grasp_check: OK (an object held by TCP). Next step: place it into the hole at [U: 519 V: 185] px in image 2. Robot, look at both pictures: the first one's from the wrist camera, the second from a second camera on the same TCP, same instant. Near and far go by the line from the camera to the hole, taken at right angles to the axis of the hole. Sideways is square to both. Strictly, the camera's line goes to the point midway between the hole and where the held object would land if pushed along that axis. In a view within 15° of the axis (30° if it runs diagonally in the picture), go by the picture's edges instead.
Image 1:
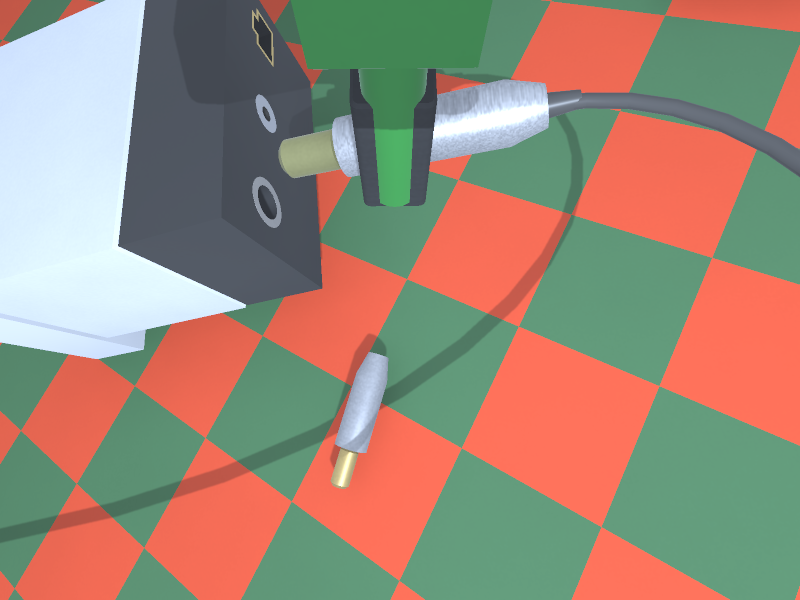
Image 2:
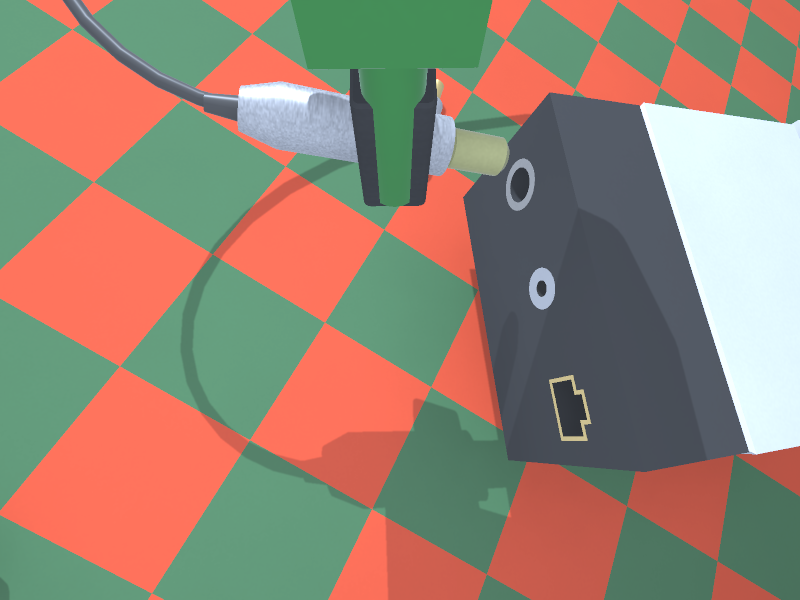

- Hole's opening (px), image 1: (267, 202)
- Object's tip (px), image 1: (285, 160)
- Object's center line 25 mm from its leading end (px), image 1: (393, 137)
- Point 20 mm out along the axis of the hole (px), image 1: (341, 181)
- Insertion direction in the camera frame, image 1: [-0.95, 0.19, 0.23]
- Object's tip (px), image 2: (502, 157)
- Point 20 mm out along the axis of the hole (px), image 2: (447, 180)
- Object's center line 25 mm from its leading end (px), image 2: (393, 137)
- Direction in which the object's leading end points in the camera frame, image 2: [0.96, 0.07, 0.28]
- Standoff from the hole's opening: 11.7 mm
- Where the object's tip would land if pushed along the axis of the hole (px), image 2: (547, 161)
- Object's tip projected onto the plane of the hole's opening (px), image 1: (239, 174)
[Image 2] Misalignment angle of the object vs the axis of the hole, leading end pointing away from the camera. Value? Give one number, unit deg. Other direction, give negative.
-3
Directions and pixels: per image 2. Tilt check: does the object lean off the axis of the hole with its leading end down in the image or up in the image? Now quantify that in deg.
5° down
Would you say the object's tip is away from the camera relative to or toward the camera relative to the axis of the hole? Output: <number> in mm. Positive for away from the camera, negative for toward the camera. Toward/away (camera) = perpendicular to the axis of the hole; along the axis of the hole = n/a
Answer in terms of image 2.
-10.0
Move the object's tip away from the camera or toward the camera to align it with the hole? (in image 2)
Away
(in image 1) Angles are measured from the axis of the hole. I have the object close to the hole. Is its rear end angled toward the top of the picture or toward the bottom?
Bottom
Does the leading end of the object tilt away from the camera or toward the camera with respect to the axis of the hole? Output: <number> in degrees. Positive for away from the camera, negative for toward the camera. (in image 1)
4
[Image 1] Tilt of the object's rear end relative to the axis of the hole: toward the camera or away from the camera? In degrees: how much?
4° toward
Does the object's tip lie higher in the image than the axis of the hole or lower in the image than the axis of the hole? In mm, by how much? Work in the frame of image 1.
7.9 mm higher
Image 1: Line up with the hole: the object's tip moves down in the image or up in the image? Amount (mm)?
7.9 mm down
